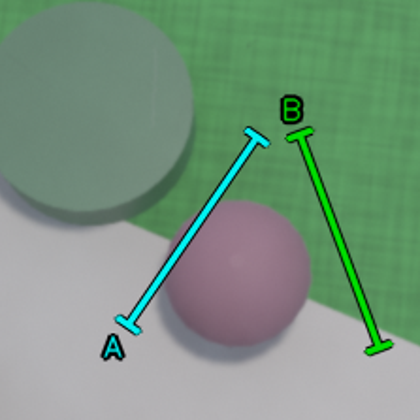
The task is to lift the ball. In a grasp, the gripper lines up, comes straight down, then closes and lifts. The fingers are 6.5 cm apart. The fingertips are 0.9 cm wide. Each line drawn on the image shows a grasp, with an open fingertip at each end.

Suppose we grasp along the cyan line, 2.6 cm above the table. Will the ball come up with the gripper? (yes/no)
no
